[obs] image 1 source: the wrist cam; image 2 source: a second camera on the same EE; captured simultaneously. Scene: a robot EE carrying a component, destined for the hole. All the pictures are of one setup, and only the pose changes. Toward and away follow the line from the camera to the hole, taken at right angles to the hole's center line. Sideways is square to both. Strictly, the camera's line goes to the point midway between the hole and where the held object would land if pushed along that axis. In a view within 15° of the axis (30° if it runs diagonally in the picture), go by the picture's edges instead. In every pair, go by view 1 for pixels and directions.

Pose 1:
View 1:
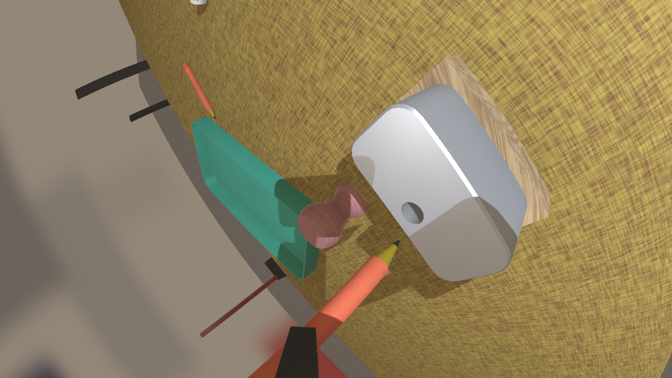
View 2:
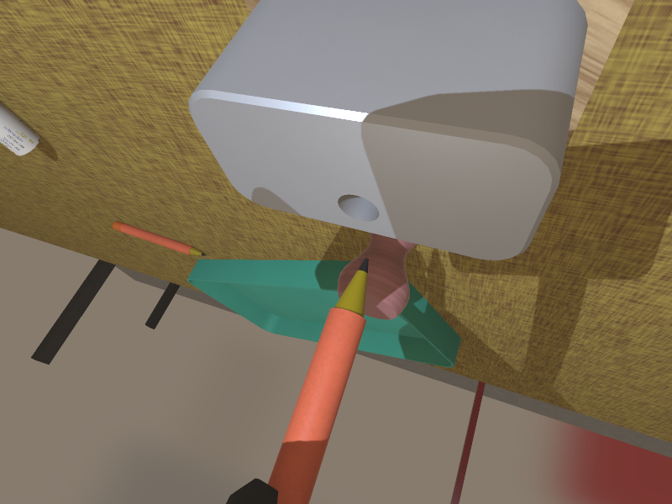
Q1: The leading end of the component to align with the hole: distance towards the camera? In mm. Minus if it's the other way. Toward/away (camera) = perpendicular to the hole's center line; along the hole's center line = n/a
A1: +6.9

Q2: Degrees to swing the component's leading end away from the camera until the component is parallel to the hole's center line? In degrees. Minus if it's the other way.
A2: +2.6

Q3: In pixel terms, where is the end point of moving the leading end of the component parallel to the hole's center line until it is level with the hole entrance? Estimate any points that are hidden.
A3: x=411, y=226

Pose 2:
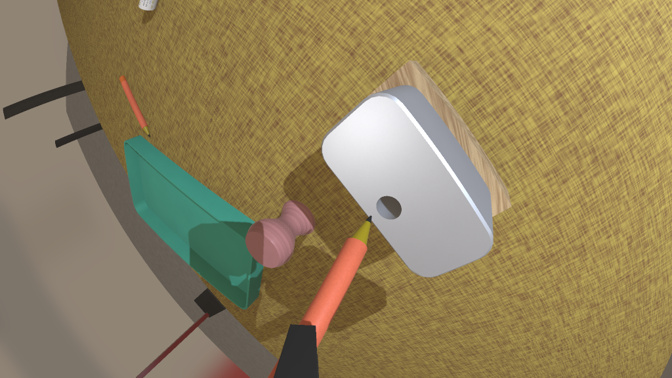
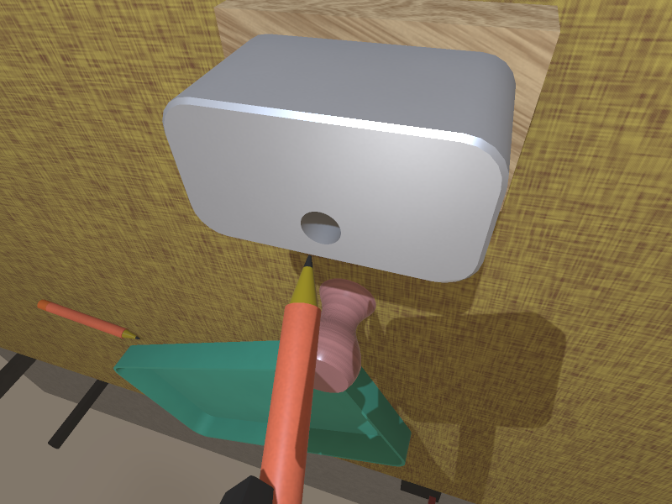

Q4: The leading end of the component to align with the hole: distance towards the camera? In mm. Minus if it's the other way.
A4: +5.6

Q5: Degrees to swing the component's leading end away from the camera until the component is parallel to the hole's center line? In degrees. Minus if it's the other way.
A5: +18.2

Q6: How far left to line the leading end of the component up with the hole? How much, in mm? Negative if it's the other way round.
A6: -4.4

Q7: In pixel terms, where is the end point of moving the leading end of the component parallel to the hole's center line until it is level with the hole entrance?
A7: x=374, y=211

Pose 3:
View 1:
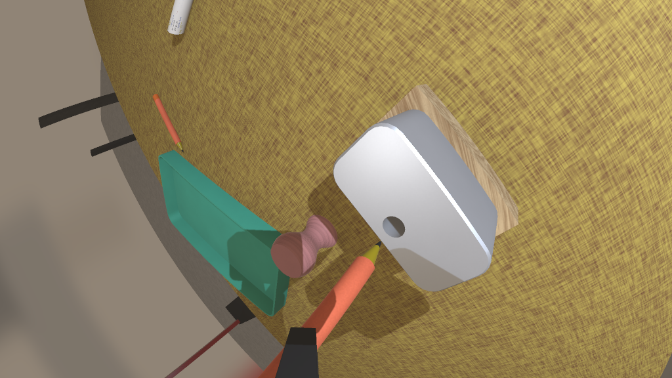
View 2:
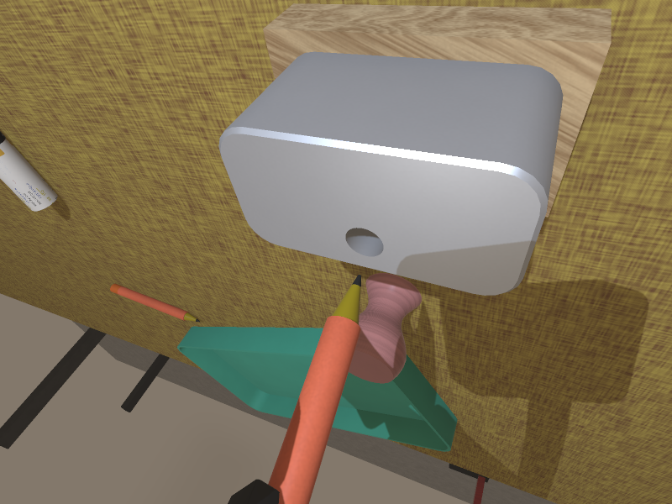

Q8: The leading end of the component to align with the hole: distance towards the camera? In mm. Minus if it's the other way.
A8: +5.3

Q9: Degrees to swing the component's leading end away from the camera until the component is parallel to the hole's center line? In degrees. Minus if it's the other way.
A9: +5.8

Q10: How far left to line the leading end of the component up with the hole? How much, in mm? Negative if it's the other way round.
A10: -0.5

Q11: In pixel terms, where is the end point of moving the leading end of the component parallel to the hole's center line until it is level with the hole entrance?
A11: x=387, y=233

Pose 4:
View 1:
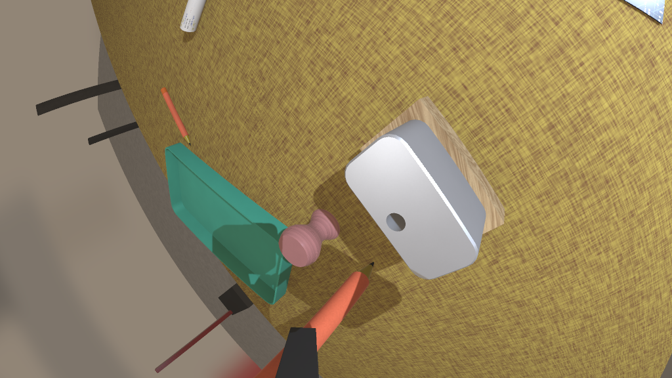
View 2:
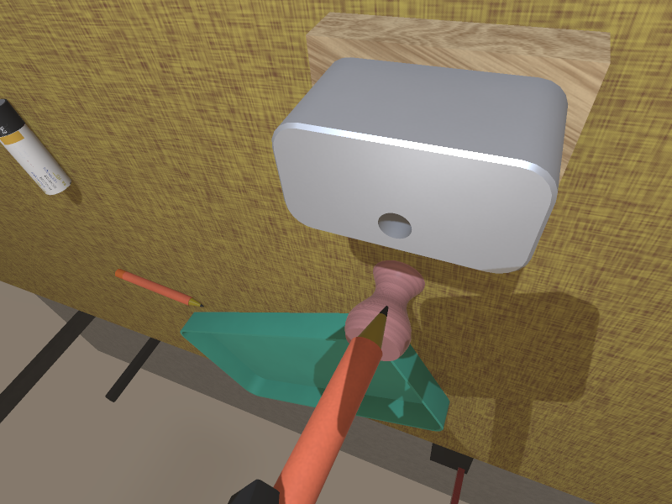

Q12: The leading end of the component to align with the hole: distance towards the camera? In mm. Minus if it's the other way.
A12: +7.9

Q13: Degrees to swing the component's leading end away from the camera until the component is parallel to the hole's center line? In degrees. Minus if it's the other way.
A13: -6.8

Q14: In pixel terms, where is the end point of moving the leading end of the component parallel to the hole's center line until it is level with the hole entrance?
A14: x=394, y=235
